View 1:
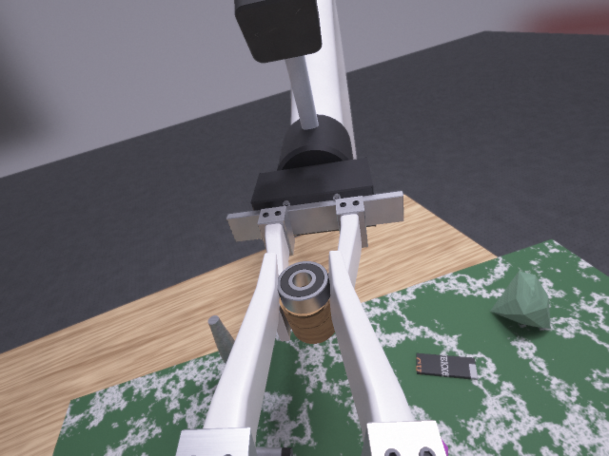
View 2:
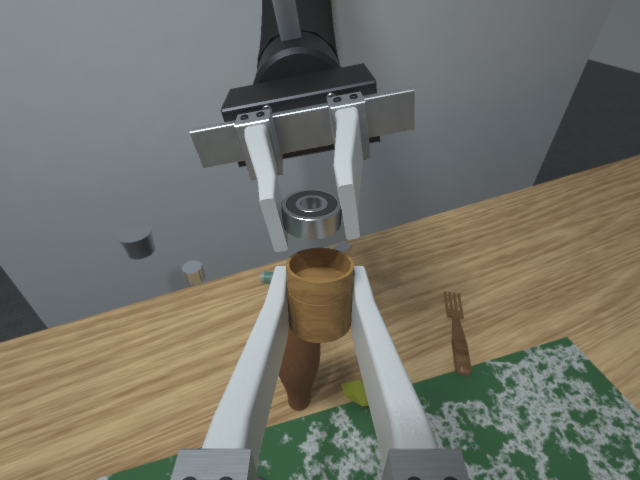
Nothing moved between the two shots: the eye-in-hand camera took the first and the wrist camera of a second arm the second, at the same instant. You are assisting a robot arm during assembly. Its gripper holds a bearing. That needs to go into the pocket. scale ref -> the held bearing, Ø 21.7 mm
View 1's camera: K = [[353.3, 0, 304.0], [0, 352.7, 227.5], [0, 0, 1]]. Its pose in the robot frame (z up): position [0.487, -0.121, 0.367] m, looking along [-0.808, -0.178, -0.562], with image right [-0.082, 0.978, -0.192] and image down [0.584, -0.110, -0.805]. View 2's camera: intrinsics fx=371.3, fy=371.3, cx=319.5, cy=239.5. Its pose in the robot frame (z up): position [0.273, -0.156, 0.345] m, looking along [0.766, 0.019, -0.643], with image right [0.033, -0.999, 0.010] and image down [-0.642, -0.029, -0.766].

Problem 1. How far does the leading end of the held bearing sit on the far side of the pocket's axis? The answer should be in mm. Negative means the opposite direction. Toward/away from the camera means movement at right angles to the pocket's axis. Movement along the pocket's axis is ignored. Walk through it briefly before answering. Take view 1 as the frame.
View 1: leading end at (305, 292), pocket at (304, 293)
View 2: leading end at (311, 222), pocket at (319, 263)
Let g be the gap along the axis, d the offset away from view 1's camera, and s the offset to the right in view 1
s ≈ 0.6 mm
In view 1 it looks 0.4 mm out along the axis: 0.55 g + 0.84 d = 0.4
In view 2 it looks 15.4 mm out along the axis: 0.86 g - 0.49 d - 0.15 s = 15.4
Solving: g = 13.3 mm, d = -8.2 mm
Final answer: -8.2
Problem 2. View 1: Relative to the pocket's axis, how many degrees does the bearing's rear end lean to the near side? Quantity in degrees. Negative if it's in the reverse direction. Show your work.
If it were straight, the bearing would be seen about 33° from end-on
It's seen about 42° from end-on
Its rear end leans 42 - 33 = 9° to the far side, so its leading end points to the near side
Final answer: -9
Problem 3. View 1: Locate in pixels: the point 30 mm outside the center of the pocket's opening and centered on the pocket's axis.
(290, 255)
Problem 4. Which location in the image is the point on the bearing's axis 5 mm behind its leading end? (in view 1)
(303, 284)
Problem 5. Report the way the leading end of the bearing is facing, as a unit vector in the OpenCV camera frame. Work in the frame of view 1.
[0.18, 0.77, 0.61]
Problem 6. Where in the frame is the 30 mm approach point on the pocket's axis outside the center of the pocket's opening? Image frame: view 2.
(319, 186)
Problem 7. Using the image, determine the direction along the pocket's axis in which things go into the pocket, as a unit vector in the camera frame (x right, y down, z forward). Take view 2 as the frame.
[0.00, 0.89, 0.46]
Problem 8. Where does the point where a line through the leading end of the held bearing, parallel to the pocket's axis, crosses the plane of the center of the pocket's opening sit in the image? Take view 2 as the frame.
(312, 253)
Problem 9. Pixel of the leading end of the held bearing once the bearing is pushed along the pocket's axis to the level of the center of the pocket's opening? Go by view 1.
(311, 308)
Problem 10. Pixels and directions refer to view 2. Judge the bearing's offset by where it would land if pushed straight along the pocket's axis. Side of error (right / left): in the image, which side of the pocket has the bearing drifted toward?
Left
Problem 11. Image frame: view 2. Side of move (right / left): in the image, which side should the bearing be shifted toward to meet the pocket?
Right
